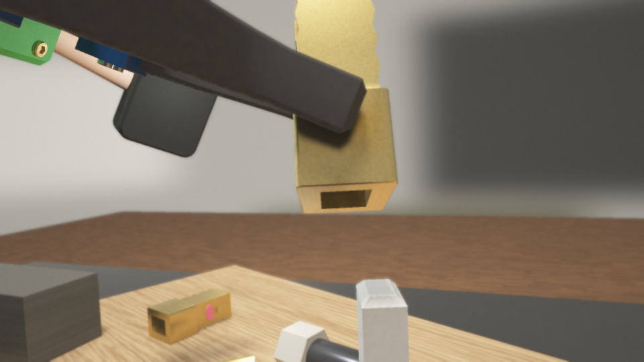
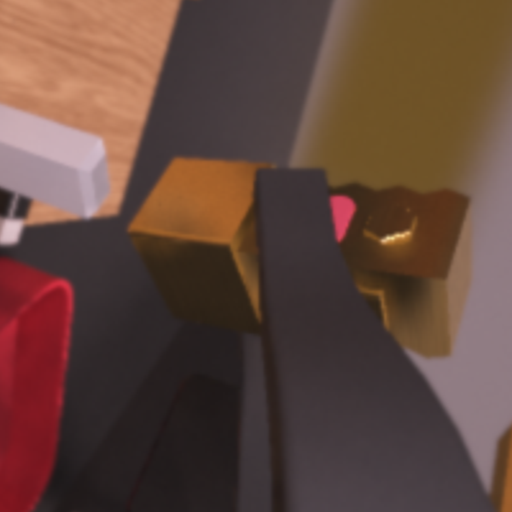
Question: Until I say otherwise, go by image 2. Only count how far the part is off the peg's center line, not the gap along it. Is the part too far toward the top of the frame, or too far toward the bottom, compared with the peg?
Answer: Too far toward the bottom

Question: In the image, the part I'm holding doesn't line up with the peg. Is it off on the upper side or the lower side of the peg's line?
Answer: lower

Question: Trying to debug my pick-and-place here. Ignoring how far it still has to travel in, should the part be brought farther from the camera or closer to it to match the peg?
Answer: Farther

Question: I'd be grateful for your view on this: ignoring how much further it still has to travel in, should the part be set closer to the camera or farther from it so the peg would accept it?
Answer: farther

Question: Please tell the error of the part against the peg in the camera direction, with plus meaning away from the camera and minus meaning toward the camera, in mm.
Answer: -4.3 mm

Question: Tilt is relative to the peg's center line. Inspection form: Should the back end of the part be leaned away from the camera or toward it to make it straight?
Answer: The back end should be leaned 17° away from the camera.

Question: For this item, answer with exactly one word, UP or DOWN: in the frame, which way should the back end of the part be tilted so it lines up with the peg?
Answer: DOWN

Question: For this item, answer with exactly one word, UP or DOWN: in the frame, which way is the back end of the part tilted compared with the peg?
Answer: UP
